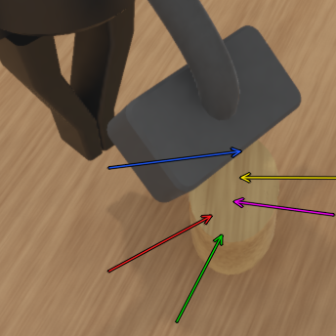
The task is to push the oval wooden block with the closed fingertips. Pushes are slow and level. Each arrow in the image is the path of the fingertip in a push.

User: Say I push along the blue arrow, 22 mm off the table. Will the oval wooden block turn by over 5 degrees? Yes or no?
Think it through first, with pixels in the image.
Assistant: The push goes from [109, 167] to [240, 151].
In the image, it goes mostly right.
The center of mass is at [233, 202]. Projected to the push's height, it's at [234, 191].
The push's line passes above the center of mass.
Pushing right, above the center of mass, turns it clockwise.
Answer: Yes
